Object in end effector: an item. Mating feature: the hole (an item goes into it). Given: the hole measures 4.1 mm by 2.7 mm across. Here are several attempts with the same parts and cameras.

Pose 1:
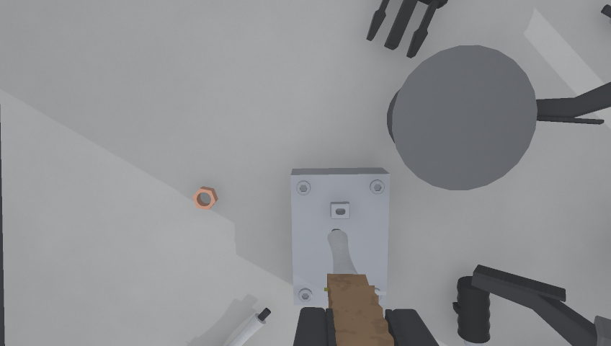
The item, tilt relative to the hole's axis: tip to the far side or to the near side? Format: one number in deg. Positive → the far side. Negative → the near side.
0

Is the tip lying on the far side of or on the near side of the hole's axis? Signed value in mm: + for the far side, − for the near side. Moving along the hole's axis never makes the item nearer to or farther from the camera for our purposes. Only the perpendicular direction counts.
0.5

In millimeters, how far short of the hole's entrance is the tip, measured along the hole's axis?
20.8 mm

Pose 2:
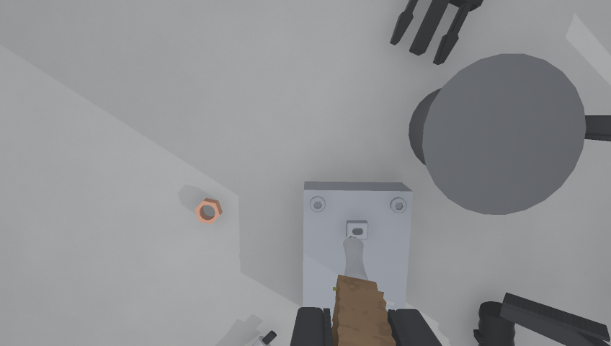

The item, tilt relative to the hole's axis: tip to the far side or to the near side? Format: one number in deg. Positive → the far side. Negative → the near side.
4

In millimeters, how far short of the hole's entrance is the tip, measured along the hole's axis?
7.3 mm

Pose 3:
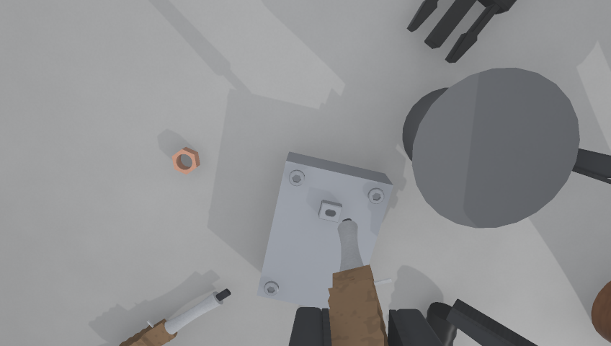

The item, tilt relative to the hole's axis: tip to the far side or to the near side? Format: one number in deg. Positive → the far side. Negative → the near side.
2

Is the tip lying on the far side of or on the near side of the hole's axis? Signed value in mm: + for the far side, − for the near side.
1.1

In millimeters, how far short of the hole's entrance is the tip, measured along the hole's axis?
7.5 mm

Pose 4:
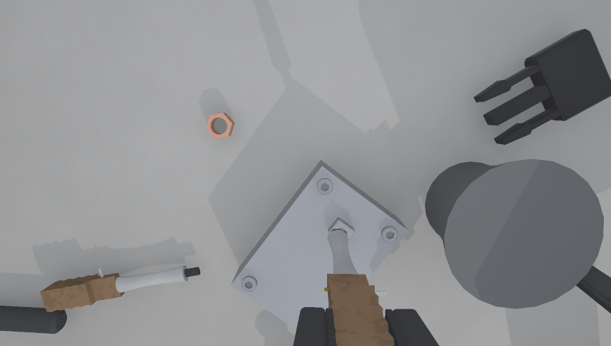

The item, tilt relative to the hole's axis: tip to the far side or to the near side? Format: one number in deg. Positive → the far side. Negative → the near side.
0

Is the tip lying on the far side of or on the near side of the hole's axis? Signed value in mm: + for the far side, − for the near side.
-2.4

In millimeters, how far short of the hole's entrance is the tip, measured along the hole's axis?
4.2 mm
